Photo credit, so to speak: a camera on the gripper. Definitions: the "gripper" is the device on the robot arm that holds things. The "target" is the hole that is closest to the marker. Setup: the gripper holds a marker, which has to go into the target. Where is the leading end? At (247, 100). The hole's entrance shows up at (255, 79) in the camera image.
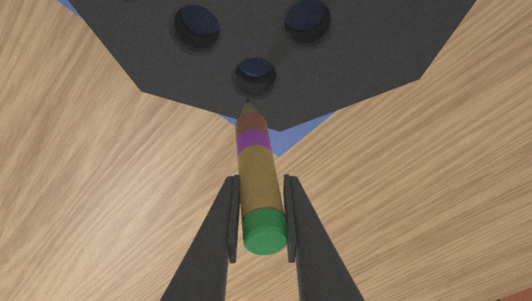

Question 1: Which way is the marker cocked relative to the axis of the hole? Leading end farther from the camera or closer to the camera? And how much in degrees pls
0.5 degrees farther
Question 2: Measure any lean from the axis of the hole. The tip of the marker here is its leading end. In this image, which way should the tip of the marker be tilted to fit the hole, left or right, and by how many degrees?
Right, 5.7 degrees
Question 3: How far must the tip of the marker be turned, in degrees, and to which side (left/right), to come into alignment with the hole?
5.7 degrees, right
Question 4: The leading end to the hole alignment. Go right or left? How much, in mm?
4 mm right
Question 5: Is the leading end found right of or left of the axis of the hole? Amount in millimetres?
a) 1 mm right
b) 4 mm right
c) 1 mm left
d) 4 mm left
d
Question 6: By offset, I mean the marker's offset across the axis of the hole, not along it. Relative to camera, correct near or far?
Near
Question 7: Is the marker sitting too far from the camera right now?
Yes
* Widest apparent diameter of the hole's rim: 43 px
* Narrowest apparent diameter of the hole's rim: 39 px
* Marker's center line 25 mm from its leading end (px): (251, 126)
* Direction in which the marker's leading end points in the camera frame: [-0.11, -0.63, 0.77]
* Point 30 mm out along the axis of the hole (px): (254, 110)
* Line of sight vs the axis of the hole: 27.6 degrees
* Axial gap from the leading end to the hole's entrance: 2 mm
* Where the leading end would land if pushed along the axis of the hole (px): (247, 97)
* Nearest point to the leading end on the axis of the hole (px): (255, 81)
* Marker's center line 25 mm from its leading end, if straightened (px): (246, 126)
